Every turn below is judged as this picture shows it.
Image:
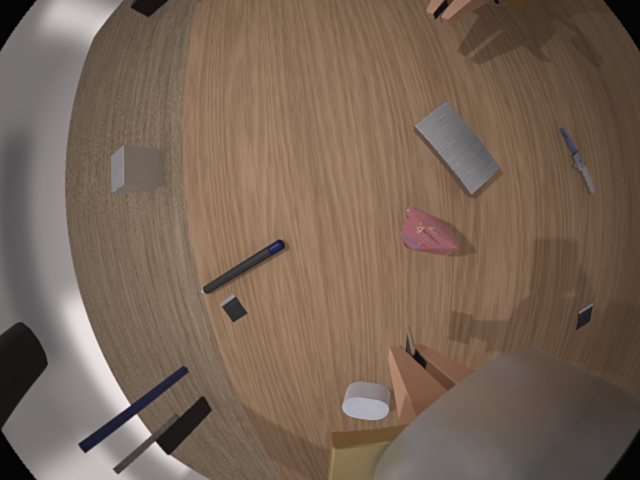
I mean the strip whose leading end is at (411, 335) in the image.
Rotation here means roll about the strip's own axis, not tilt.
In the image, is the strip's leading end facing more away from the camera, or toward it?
toward
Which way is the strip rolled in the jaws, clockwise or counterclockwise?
clockwise
